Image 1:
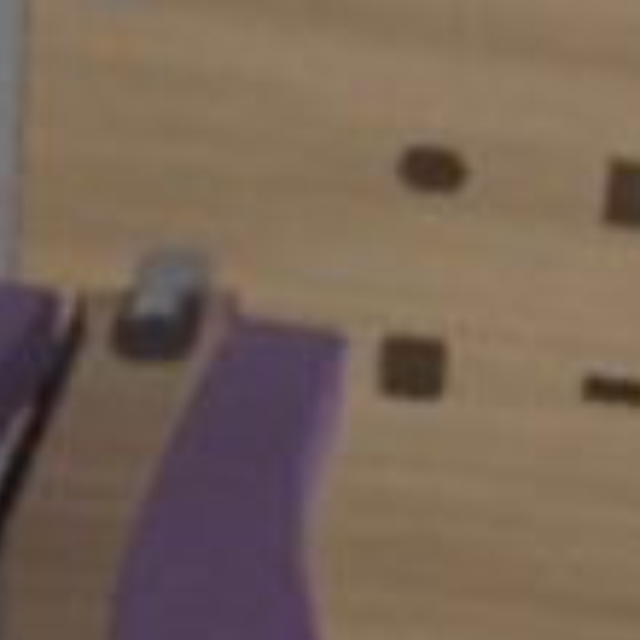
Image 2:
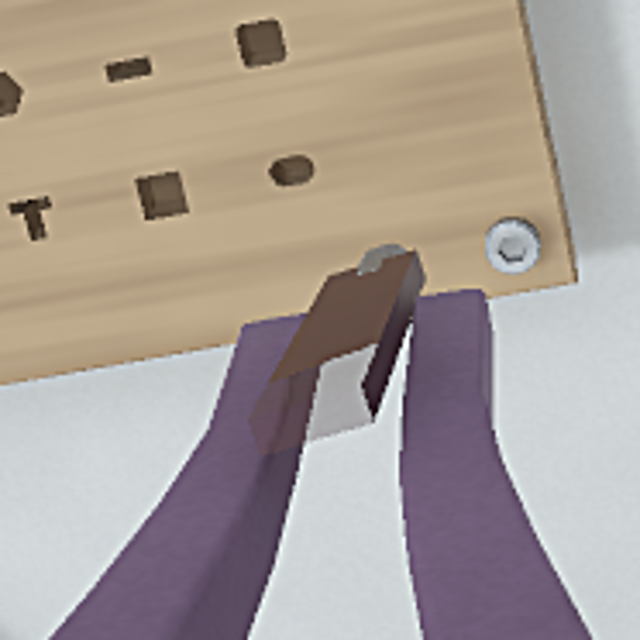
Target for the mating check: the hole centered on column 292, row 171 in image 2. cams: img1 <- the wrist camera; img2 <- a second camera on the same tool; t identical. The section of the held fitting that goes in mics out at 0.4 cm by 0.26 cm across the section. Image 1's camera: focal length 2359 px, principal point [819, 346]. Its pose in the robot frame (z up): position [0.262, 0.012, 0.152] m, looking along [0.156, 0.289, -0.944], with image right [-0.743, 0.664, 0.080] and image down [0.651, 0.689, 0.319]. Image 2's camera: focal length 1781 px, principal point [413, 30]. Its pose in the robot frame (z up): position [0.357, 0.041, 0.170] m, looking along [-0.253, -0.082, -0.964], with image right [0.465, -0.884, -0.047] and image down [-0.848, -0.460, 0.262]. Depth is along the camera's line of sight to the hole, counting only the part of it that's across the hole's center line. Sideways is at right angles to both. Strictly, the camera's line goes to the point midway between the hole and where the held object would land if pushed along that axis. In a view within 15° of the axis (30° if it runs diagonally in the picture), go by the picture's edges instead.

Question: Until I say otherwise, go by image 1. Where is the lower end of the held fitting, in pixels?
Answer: [177, 268]

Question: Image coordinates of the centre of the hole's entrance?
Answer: [430, 170]

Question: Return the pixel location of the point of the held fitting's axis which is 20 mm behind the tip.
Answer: [107, 462]

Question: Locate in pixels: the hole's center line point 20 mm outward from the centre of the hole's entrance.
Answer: [402, 262]

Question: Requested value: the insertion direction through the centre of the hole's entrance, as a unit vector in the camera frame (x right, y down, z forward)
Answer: [-0.08, -0.32, 0.94]

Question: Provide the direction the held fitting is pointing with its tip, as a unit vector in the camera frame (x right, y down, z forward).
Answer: [-0.09, -0.45, 0.89]

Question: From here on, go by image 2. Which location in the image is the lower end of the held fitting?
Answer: [384, 260]

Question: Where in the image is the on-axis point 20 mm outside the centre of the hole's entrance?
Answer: [266, 250]

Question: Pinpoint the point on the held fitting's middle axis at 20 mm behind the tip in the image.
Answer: [350, 334]

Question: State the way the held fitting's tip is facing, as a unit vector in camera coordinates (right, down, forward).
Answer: [0.11, -0.13, 0.99]

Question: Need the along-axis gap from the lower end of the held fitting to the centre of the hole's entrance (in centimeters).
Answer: 2.7 cm

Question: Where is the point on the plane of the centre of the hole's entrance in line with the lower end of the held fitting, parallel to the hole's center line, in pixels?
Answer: [402, 153]

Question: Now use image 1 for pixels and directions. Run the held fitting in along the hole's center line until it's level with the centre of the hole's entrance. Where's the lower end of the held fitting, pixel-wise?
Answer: [254, 144]

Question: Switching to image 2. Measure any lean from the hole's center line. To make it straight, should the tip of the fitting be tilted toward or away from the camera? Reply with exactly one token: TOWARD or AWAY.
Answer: TOWARD

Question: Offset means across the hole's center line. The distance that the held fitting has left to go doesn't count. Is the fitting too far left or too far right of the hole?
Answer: right

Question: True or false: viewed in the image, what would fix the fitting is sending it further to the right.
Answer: False

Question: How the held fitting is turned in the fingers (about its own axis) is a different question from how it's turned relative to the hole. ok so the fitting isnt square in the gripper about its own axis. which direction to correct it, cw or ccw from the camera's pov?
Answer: cw

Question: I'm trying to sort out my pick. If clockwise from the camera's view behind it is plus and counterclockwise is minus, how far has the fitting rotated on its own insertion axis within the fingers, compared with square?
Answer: -9°

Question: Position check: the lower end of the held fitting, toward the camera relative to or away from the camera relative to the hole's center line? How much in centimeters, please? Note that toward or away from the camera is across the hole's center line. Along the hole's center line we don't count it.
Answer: Toward, 0.4 cm

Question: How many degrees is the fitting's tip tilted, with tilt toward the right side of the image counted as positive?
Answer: 5°

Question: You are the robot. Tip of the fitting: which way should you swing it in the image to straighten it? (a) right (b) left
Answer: b
